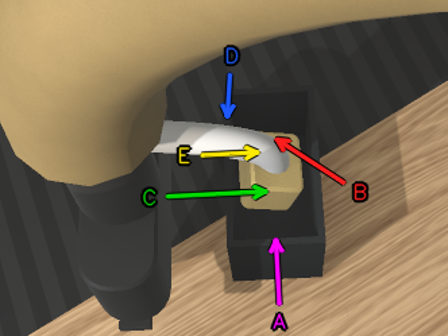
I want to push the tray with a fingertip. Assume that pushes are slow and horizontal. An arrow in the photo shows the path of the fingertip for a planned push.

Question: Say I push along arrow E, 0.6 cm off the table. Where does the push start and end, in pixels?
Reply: From (202, 155) to (257, 152)

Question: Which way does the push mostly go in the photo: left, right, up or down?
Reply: right

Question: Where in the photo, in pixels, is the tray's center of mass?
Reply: (272, 187)

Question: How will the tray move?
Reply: It slides, and turns clockwise by about 25° (seen from above).
